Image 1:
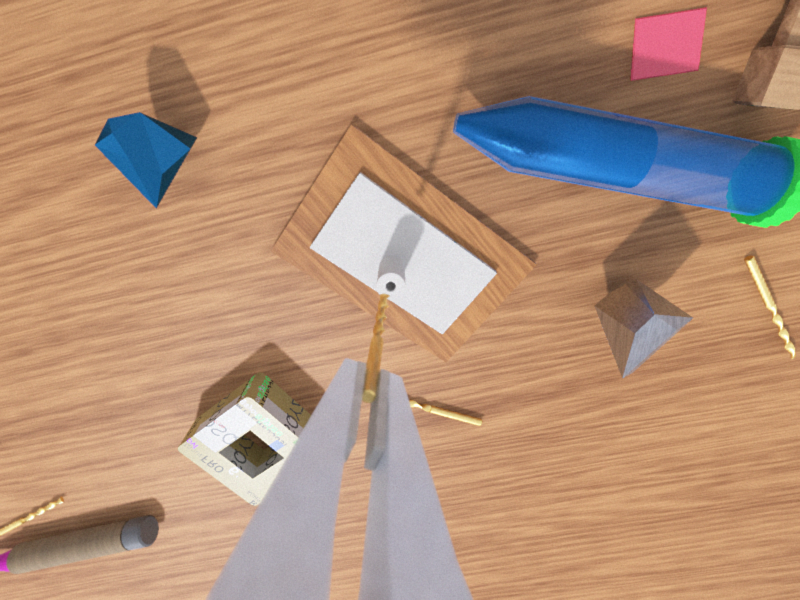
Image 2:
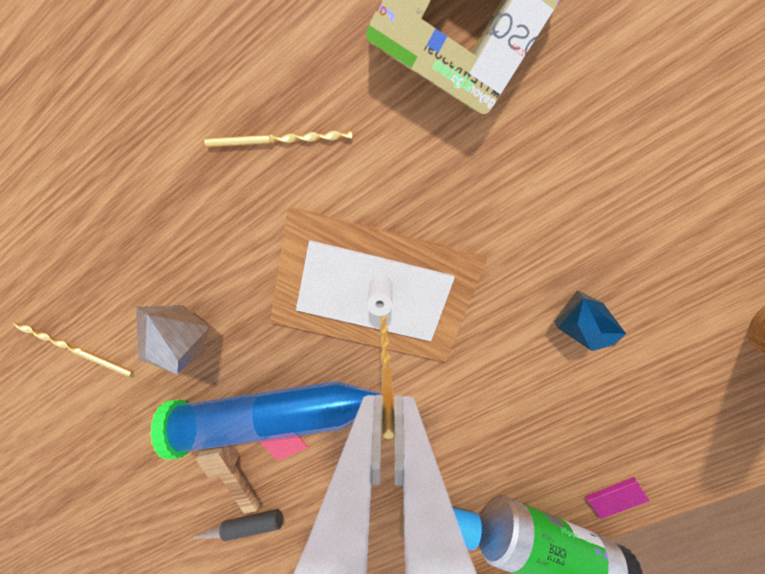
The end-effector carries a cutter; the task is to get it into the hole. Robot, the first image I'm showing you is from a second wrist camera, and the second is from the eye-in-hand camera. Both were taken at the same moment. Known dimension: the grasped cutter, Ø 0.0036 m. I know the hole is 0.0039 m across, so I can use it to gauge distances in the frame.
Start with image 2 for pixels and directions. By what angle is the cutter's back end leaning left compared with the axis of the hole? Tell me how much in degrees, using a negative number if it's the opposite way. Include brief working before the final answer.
Leading end at (384, 317)
50 mm back along its center line: (387, 405)
If it were straight, that would be at (380, 400)
The difference has a component of 7.5 px right
At about 3.22 px/mm, that's 7.5 / 3.22 = 2.3 mm
Its back end leans asin(2.3 / 50) = 3° that way, so its leading end points left
So: -3
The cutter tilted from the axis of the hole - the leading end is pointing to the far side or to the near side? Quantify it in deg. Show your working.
Leading end at (384, 317)
50 mm back along its center line: (387, 405)
If it were straight, that would be at (380, 400)
The difference has a component of 4.9 px to the far side
At about 2.48 px/mm, that's 4.9 / 2.48 = 2.0 mm
Its back end leans asin(2.0 / 50) = 2° that way, so its leading end points to the near side
So: Near side, 2°
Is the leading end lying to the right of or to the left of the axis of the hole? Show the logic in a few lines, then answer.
Leading end at (384, 317), hole at (379, 304)
Gap along the axis ≈ 10.2 mm
Pushed straight in, it lands at (384, 305)
Its miss has a component of 4.8 px right
Scale that way ≈ 2.3 px/mm
Offset = 4.8 / 2.3 = 2.1 mm
So: Right
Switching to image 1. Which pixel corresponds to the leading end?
(384, 295)
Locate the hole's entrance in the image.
(390, 286)
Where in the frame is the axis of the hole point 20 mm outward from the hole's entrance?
(389, 310)
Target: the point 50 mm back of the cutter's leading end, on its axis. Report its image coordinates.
(372, 370)
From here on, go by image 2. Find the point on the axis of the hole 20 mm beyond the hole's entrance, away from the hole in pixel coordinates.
(378, 329)
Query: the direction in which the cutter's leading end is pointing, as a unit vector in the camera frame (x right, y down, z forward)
[-0.02, -0.49, 0.87]
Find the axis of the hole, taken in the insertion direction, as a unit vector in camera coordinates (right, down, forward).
[0.02, -0.45, 0.89]
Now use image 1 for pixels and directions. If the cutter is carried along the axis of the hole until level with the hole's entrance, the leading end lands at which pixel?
(385, 284)
